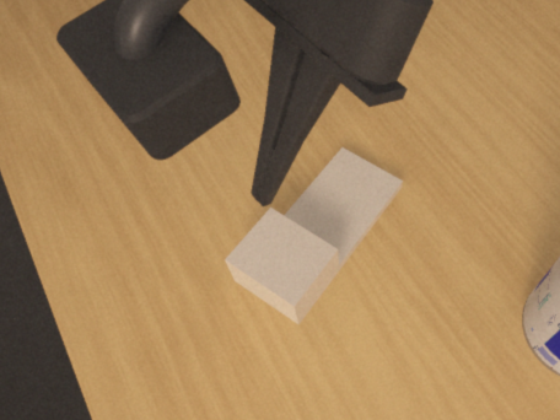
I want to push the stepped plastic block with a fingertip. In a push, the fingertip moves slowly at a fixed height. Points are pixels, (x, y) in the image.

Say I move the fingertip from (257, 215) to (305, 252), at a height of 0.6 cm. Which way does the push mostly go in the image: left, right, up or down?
right

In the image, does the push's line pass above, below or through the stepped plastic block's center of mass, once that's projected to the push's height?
Through it

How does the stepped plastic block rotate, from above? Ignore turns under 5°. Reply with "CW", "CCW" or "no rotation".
no rotation
